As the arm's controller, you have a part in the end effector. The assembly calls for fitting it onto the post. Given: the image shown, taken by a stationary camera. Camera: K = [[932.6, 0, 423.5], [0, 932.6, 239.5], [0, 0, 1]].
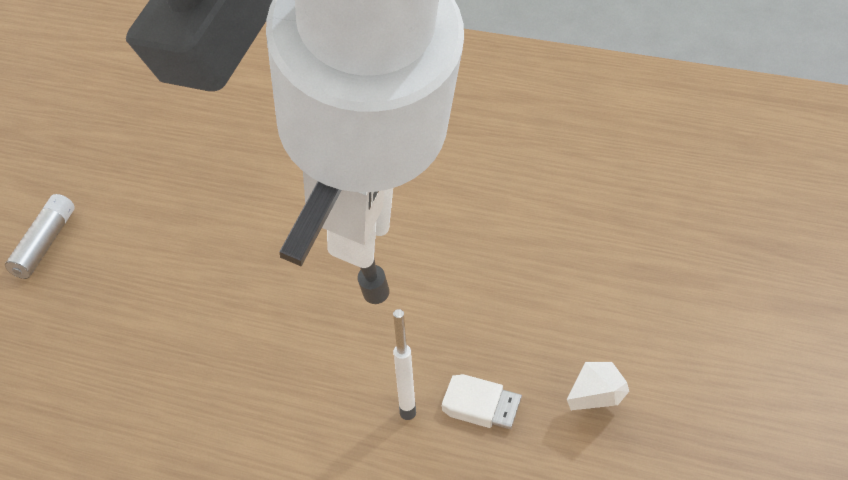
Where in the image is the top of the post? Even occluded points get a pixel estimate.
(398, 312)
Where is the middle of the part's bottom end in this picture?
(376, 292)
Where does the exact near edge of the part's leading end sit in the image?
(377, 304)
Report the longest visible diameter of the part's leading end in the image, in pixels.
27 px
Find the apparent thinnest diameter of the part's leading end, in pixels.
24 px
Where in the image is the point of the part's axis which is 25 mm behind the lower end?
(369, 269)
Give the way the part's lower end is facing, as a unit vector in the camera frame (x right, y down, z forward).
[0.10, 0.49, 0.87]
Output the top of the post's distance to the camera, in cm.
48.6 cm
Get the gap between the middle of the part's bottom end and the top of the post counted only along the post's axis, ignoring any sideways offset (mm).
11.5 mm
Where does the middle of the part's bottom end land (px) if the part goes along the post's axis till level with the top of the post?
(377, 305)
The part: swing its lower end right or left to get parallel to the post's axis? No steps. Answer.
Left
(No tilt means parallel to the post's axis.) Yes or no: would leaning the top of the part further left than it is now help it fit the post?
no
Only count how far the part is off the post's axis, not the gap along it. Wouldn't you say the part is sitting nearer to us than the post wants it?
No
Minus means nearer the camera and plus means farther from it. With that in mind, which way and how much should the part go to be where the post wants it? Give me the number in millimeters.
-5.9 mm
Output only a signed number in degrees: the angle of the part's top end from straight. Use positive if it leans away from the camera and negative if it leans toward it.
-12
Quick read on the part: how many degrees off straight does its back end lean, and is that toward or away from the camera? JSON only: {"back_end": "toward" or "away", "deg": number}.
{"back_end": "toward", "deg": 12}
